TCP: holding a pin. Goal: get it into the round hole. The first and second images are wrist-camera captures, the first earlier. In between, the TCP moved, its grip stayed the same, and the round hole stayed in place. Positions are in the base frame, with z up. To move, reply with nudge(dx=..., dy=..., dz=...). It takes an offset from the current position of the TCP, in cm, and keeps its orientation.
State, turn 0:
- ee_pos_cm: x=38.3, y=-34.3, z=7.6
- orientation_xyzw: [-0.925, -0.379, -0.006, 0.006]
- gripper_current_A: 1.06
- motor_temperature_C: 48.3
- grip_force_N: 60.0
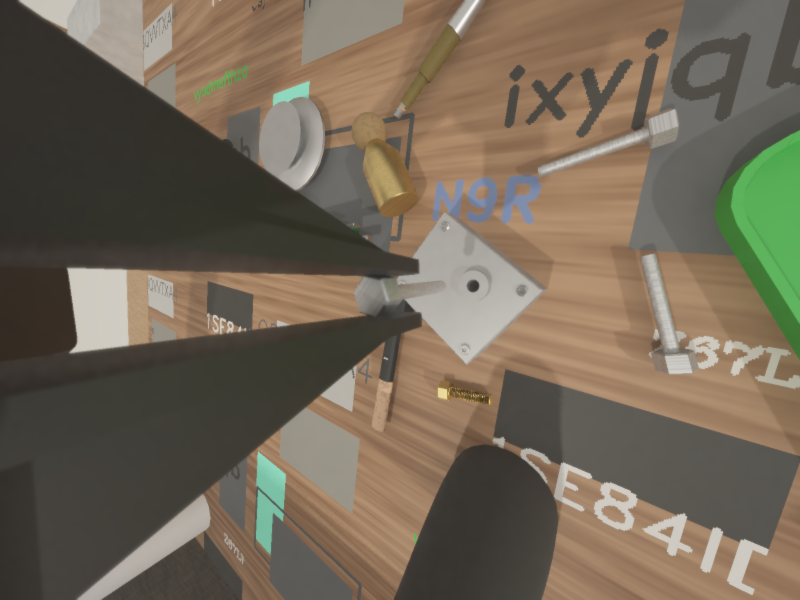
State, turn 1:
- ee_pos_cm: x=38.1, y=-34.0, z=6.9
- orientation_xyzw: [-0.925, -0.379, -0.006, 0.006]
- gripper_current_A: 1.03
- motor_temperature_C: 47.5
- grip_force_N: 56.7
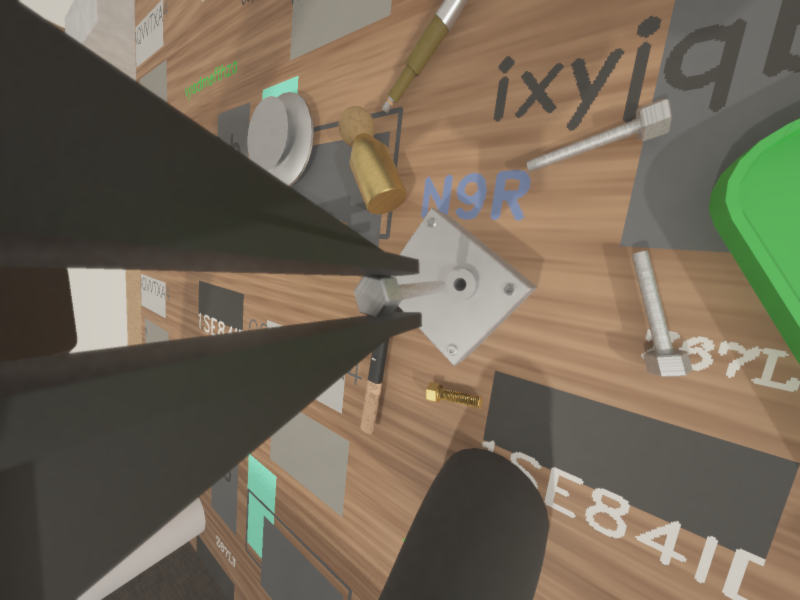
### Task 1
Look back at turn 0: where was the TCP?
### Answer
x=38.3, y=-34.3, z=7.6

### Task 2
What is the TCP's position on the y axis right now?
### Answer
-34.0 cm
